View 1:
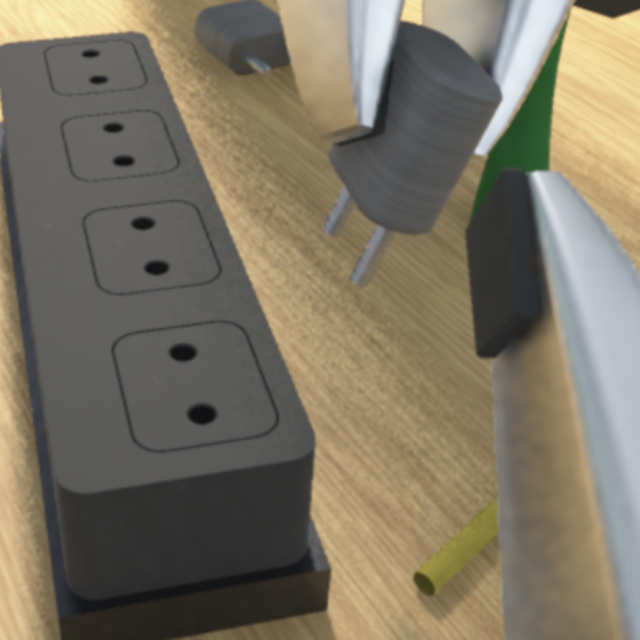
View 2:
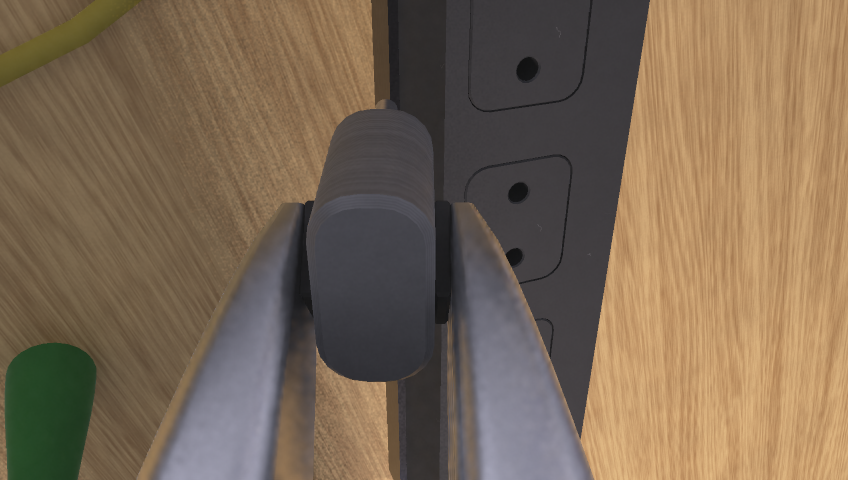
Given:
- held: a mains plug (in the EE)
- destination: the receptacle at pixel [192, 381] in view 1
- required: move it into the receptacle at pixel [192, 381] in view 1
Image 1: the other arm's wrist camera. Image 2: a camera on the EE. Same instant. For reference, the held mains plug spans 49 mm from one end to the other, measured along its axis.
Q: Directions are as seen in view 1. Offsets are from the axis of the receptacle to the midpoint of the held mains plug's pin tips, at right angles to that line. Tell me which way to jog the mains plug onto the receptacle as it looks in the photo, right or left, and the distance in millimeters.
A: Left, 30.7 millimeters
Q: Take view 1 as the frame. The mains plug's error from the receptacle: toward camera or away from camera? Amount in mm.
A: Away from camera, 28.6 mm.
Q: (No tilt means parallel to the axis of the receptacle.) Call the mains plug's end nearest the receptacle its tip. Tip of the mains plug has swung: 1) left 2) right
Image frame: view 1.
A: 1
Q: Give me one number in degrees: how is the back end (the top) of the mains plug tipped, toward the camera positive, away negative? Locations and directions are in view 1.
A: -7°
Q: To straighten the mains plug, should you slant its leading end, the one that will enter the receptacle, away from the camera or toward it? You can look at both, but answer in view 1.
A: away
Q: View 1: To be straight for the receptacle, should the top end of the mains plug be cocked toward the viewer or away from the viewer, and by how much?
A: Toward the viewer, 7°
